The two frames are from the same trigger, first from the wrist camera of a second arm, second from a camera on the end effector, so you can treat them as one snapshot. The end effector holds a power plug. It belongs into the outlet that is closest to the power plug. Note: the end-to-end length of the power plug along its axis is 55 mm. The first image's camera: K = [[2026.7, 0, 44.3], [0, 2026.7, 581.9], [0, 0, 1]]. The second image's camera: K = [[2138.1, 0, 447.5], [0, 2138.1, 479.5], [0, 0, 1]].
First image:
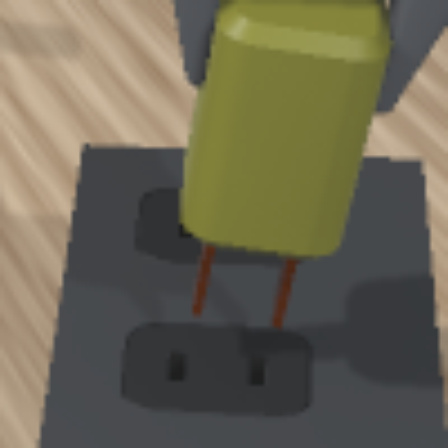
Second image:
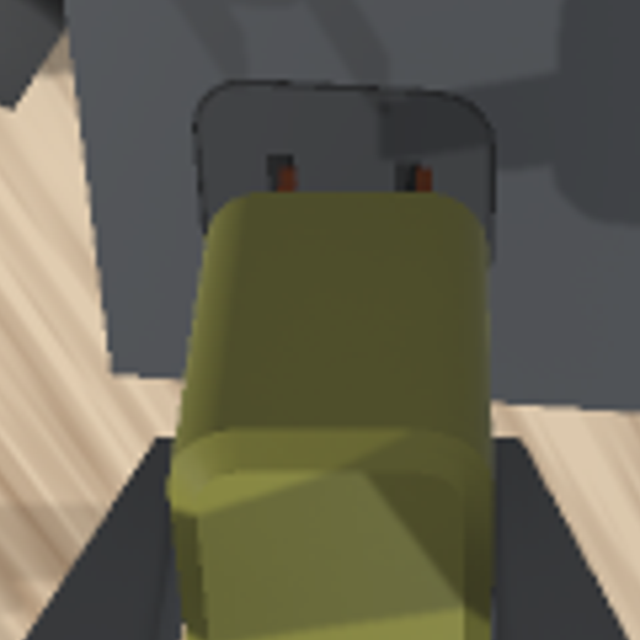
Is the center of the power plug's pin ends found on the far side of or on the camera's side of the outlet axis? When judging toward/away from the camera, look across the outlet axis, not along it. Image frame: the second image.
Camera's side
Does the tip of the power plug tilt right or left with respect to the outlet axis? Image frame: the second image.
Left
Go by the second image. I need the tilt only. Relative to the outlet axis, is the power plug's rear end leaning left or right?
Right
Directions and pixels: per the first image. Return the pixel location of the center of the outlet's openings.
x=216, y=368
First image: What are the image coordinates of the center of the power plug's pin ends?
x=236, y=311
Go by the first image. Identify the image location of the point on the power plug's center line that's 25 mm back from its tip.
x=266, y=175
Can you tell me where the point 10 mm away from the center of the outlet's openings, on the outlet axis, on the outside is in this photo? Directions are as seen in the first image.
x=220, y=316
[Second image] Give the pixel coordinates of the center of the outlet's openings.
x=345, y=191
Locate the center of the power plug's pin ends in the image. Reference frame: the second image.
x=357, y=194
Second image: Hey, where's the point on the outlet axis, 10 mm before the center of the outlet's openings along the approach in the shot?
x=329, y=247
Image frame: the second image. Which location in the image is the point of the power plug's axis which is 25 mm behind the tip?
x=347, y=351
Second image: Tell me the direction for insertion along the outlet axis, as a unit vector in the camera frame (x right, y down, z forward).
[0.12, -0.64, 0.76]
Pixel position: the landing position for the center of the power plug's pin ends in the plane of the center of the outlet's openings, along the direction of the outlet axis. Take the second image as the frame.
x=369, y=151
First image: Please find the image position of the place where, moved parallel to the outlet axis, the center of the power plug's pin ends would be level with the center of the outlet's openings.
x=233, y=351
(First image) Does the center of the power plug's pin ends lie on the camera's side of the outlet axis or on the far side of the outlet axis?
Far side
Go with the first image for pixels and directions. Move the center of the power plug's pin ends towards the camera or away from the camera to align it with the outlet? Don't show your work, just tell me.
Towards
